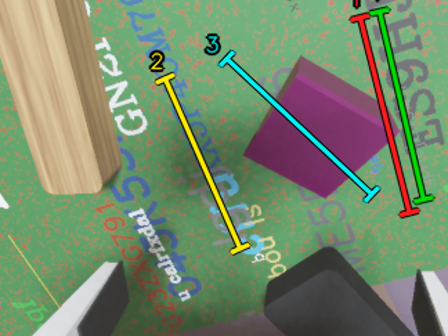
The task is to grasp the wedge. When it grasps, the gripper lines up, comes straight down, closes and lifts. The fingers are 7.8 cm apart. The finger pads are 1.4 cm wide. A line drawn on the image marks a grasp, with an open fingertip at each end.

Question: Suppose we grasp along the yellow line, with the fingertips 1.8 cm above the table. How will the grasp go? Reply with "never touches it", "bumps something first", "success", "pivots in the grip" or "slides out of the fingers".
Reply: never touches it
